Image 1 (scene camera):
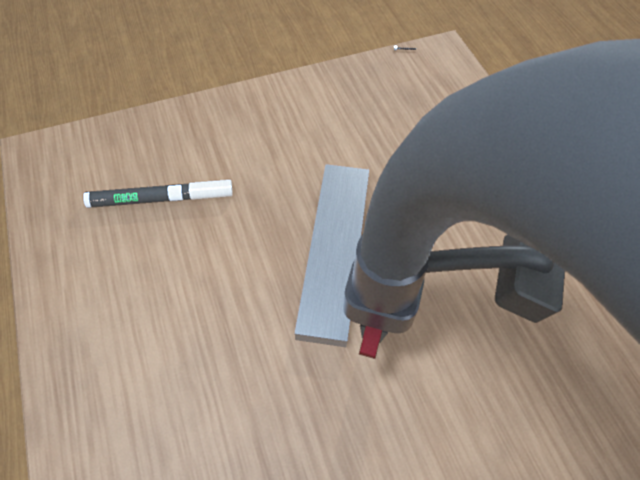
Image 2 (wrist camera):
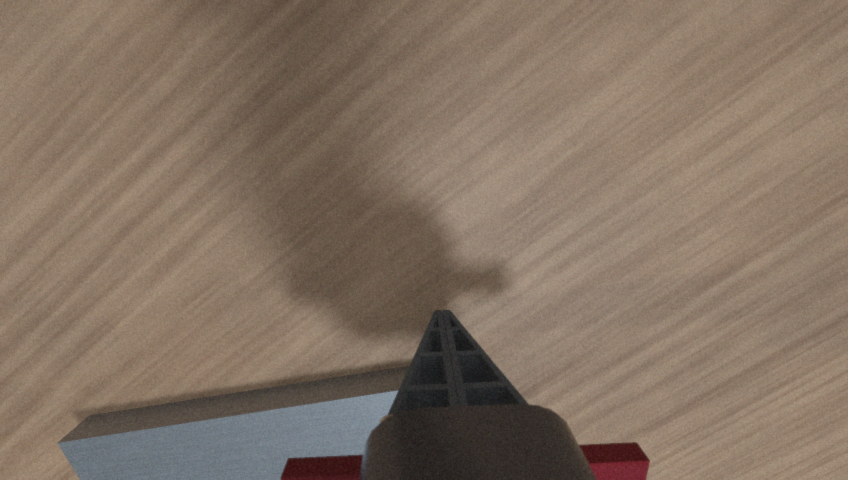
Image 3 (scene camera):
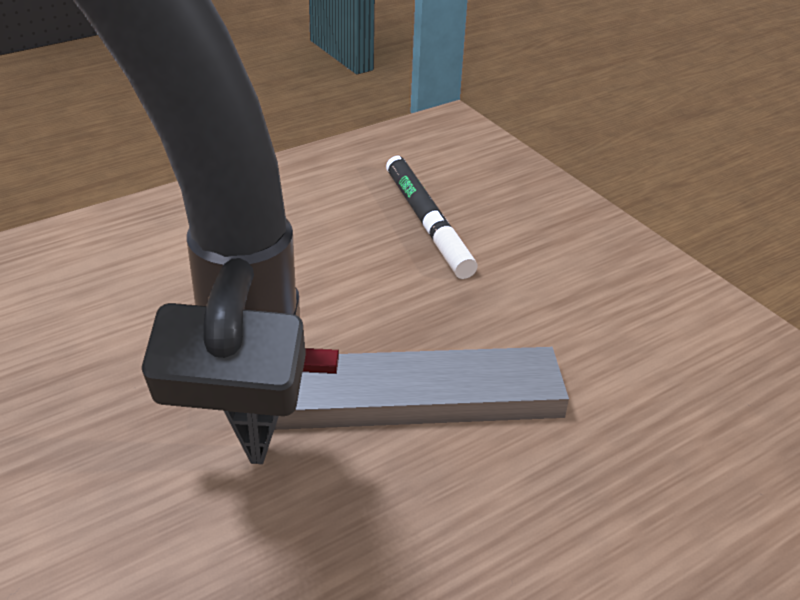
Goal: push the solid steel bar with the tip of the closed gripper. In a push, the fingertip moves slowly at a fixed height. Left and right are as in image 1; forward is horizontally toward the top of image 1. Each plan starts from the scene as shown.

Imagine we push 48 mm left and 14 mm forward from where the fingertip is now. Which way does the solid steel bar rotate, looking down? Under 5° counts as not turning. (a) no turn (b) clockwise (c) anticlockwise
b

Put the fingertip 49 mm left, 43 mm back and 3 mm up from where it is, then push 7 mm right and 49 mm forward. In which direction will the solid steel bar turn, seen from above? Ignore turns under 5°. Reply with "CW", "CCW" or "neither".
neither

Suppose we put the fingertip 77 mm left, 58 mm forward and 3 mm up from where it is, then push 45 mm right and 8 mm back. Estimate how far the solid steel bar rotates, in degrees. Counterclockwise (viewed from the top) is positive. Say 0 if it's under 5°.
20

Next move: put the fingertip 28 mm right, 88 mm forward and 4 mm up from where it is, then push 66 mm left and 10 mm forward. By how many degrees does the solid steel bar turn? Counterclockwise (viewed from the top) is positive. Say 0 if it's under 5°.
22

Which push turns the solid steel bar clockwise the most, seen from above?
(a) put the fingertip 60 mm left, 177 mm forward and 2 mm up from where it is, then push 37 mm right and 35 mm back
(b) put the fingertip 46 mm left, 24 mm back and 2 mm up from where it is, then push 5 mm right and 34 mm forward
(a)

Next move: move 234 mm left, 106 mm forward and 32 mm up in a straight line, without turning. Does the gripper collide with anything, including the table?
Yes.

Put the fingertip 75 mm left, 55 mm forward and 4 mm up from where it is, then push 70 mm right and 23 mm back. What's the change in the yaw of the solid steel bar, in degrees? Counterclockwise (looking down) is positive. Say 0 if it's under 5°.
35

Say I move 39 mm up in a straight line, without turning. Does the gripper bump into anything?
No

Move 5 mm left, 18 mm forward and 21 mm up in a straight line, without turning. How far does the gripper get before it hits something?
All the way

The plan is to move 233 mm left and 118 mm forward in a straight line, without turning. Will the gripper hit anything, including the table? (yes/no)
yes

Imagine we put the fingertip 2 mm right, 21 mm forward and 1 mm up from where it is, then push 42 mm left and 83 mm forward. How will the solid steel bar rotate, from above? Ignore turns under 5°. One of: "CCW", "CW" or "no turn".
CW

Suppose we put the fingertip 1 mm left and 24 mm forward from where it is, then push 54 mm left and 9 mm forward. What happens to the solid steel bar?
It slides, and turns clockwise by about 25° (seen from above).

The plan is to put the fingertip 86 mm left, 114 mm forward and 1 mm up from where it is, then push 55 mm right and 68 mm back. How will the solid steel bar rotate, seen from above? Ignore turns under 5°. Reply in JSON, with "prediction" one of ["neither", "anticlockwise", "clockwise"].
{"prediction": "anticlockwise"}
